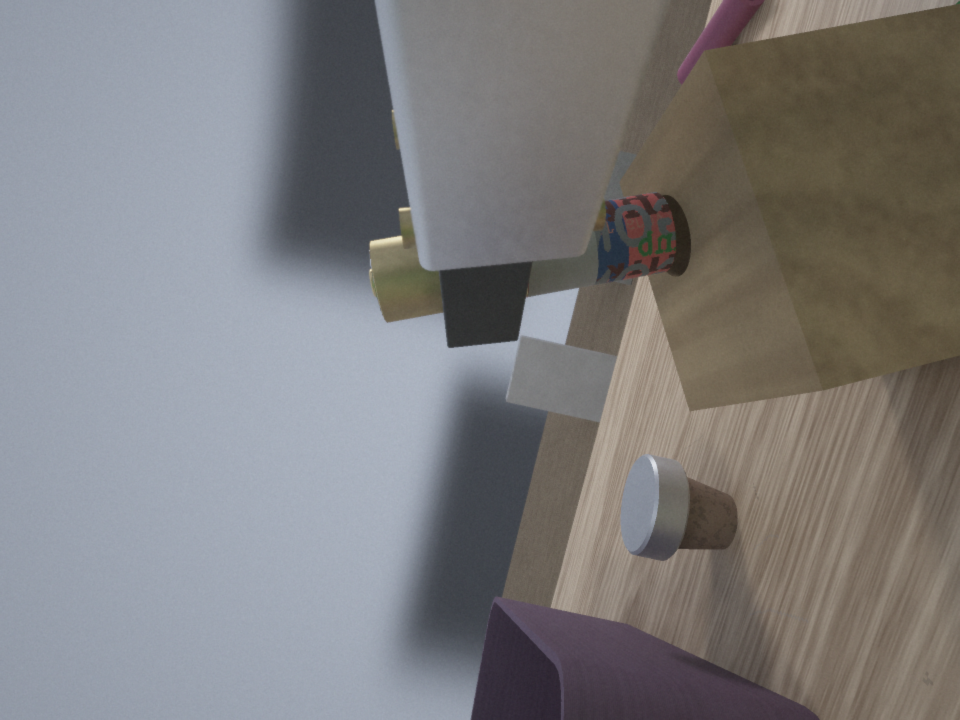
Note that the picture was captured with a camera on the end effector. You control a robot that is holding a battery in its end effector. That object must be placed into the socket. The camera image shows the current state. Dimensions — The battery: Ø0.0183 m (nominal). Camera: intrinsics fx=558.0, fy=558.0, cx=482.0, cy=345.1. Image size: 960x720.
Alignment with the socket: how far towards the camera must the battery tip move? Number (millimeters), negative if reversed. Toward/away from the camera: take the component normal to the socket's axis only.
-0.6
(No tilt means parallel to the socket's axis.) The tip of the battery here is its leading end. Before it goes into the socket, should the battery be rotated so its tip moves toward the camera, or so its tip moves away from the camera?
It should be rotated so its tip moves away from the camera.
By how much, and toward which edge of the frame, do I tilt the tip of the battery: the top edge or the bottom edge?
2° toward the top edge
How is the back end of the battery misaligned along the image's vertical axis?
Tilted up
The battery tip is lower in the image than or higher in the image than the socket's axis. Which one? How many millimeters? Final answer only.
higher, 1.4 mm
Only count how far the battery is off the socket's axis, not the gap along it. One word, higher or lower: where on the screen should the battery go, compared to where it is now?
lower
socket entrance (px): (669, 236)
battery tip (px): (659, 232)
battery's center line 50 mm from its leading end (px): (444, 270)
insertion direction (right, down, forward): [0.97, -0.22, 0.10]
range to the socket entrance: 13.8 cm
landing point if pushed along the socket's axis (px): (669, 230)
